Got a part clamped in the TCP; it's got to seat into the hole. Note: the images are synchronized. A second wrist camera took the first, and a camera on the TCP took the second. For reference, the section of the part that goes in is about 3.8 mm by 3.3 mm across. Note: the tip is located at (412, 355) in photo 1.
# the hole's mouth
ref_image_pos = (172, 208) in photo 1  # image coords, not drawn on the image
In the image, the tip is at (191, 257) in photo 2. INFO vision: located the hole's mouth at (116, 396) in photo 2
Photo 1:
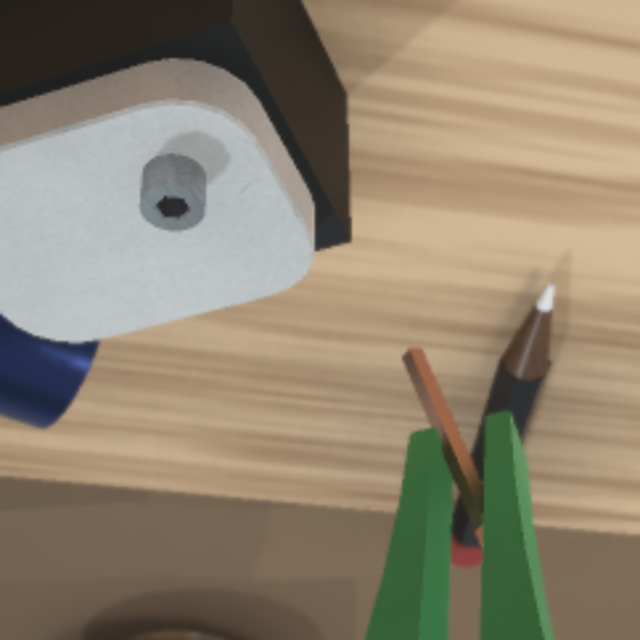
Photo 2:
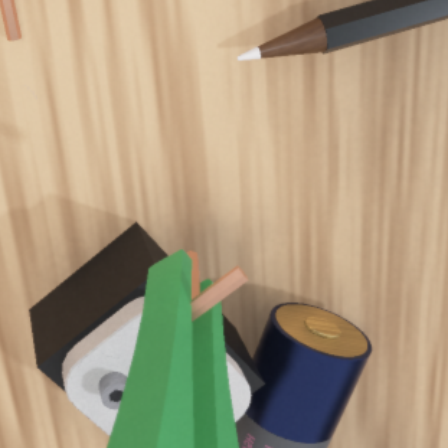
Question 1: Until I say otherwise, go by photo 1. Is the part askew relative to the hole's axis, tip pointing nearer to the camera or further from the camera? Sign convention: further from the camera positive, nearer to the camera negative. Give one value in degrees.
9
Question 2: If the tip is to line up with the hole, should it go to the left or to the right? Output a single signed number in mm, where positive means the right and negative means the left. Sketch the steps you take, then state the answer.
Tip at (412, 355), hole at (172, 208)
Gap along the axis ≈ 0.6 mm
Pushed straight in, it lands at (412, 352)
Its miss has a component of 238.8 px to the right
Scale that way ≈ 7.24 px/mm
Offset = 238.8 / 7.24 = 33.0 mm
=> -33.0
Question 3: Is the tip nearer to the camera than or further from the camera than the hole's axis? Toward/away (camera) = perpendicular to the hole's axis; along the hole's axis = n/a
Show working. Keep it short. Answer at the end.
Photo 1: tip at (412, 355), hole at (172, 208)
Photo 2: tip at (191, 257), hole at (116, 396)
Let g be the gap along the axis, d the offset away from photo 1's camera, and s the offset to the right in photo 1
s ≈ 33.0 mm
In photo 1 it looks 17.9 mm out along the axis: 0.73 g + 0.68 d - 0.08 s = 17.9
In photo 2 it looks 26.3 mm across the axis (right is positive): 1.0 d - 0.1 s = 26.3
Solving: g = 0.6 mm, d = 29.6 mm
=> Further
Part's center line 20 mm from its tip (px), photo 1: (454, 450)
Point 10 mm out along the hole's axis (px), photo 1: (168, 267)
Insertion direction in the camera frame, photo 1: [-0.04, -0.84, 0.54]
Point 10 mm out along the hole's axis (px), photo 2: (123, 419)
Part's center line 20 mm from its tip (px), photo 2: (192, 283)
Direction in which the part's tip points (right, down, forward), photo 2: [0.04, -0.33, 0.94]
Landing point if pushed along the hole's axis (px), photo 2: (190, 256)
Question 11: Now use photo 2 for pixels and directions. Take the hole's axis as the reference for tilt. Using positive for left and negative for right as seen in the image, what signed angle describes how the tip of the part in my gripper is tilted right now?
-9°
